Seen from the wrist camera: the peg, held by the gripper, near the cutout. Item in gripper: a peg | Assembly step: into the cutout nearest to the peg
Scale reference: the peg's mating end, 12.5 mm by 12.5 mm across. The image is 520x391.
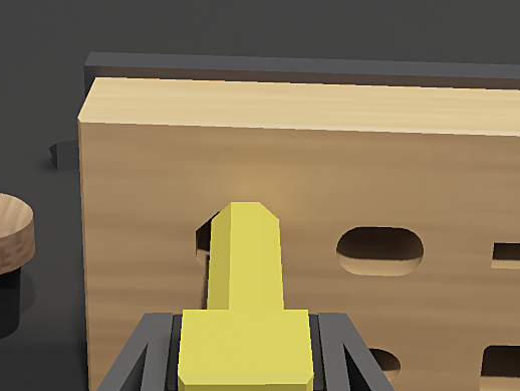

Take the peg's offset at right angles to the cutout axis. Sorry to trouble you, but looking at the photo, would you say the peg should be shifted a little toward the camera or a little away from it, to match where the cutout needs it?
away

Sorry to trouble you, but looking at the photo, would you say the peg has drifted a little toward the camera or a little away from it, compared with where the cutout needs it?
toward

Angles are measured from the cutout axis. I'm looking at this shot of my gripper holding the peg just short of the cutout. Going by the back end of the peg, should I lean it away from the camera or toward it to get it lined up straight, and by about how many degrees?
Toward the camera, 2°

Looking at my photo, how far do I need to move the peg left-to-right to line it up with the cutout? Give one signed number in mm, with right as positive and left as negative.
-1.9 mm

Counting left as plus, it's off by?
-1.9 mm

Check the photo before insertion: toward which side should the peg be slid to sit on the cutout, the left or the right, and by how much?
The left, 1.9 mm

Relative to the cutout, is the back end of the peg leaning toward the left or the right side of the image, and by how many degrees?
Toward the right side, 2 degrees

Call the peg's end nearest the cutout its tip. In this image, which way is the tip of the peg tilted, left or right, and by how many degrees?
Left, 2 degrees

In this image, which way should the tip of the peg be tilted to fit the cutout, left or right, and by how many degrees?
Right, 2 degrees
